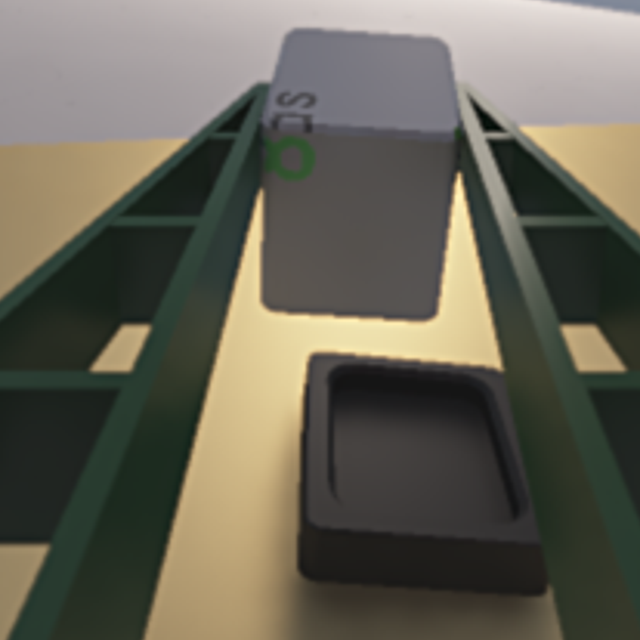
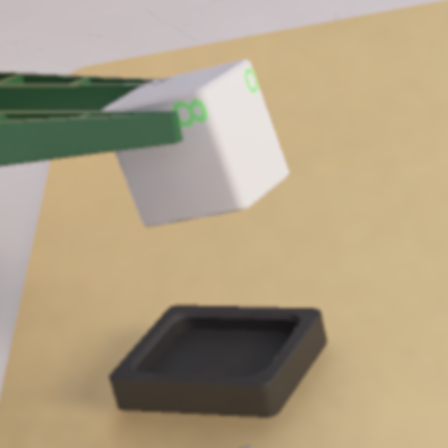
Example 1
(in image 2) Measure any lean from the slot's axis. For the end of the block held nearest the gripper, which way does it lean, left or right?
left

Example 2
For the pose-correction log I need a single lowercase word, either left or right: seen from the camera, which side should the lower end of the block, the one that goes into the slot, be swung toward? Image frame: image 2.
left

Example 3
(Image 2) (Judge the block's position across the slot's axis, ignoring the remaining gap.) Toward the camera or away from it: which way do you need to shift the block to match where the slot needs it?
Toward

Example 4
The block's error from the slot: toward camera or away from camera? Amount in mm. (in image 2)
Away from camera, 15 mm.

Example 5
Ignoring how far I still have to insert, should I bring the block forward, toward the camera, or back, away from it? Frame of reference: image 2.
I should bring it forward.

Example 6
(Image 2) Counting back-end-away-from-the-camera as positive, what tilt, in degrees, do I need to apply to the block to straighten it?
-9.8 degrees

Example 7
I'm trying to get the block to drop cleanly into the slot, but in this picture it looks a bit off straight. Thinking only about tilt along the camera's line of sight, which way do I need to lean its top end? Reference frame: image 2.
Toward the camera

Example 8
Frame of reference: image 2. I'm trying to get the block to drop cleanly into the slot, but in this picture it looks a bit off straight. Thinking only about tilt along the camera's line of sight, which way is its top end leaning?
Away from the camera

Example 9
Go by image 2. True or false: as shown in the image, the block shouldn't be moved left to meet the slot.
False

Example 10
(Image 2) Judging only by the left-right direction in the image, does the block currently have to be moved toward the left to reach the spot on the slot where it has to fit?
Yes
